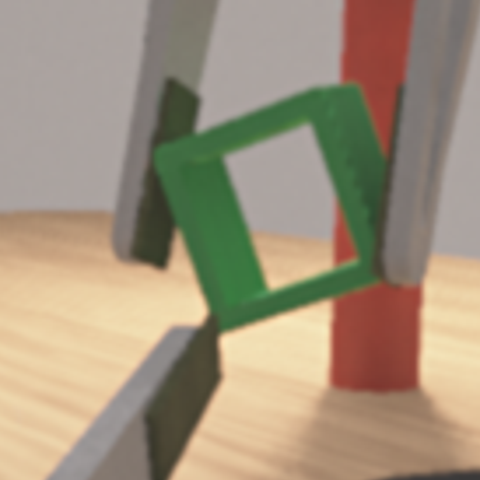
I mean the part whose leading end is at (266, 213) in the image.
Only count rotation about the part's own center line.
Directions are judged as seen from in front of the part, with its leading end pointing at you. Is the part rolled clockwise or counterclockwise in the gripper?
counterclockwise
